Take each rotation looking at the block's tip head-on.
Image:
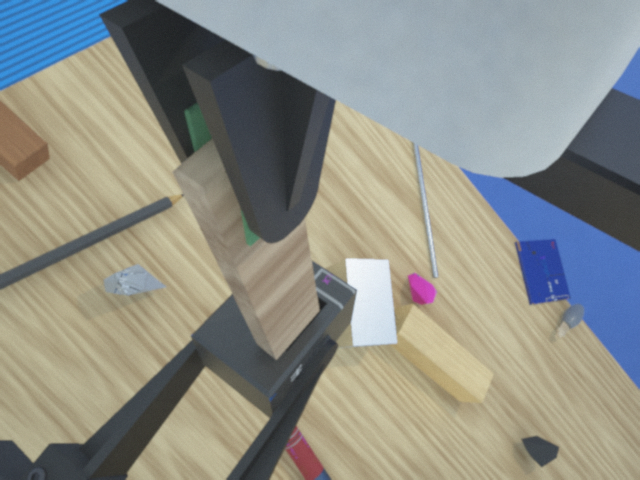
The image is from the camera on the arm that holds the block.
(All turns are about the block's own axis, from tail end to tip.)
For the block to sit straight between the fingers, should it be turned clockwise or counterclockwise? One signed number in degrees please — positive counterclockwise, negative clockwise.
0
